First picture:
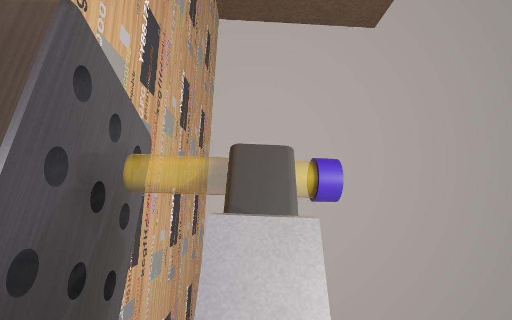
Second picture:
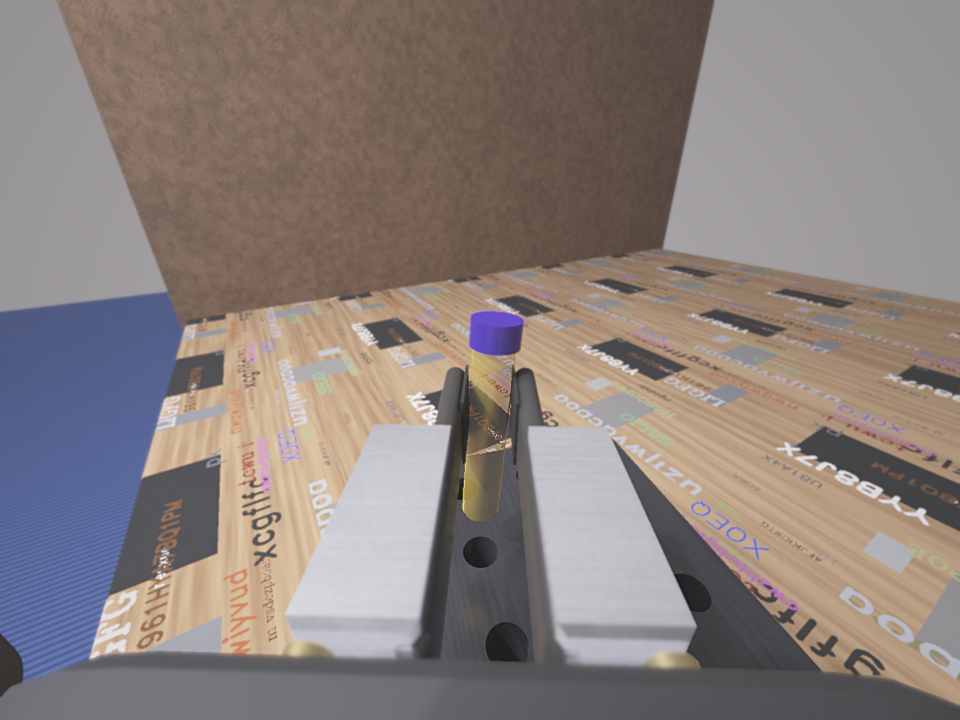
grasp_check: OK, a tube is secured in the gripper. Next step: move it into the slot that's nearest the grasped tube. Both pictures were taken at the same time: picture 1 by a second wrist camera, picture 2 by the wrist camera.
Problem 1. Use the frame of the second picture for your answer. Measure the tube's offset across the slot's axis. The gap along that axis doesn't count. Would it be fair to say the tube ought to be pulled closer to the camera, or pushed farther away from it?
pushed

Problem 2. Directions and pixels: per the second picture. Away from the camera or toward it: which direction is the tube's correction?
Away from the camera.

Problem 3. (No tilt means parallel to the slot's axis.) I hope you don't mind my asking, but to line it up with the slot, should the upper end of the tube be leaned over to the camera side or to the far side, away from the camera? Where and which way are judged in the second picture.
Camera side

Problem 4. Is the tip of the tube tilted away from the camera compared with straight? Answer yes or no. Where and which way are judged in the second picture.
no

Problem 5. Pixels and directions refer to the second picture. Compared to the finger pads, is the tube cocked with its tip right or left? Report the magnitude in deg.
left, 4 degrees

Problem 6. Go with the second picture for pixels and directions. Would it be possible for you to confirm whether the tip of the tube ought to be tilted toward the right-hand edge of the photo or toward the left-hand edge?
It ought to be tilted toward the right-hand edge.

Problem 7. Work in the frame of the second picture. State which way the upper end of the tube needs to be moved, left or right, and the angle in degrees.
Left, 4 degrees
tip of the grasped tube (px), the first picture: [128, 172]
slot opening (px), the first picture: [56, 166]
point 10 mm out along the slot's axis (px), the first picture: [91, 168]
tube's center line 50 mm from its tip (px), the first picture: [295, 179]
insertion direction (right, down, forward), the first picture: [-1.00, -0.05, -0.01]
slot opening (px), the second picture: [480, 551]
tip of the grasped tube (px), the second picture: [480, 509]
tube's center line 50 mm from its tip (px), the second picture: [493, 364]
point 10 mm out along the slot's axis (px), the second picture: [480, 531]
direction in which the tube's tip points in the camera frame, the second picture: [-0.07, 0.92, 0.39]
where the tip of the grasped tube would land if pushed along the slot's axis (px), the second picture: [480, 553]
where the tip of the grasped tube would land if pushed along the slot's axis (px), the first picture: [55, 169]
